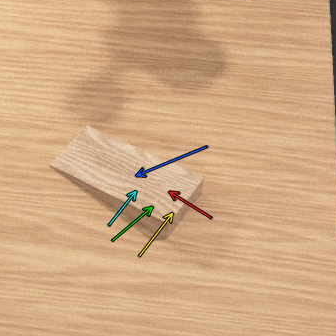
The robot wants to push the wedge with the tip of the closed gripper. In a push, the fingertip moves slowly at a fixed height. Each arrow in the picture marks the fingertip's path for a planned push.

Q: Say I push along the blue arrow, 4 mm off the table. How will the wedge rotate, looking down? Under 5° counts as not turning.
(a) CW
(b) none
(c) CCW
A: c
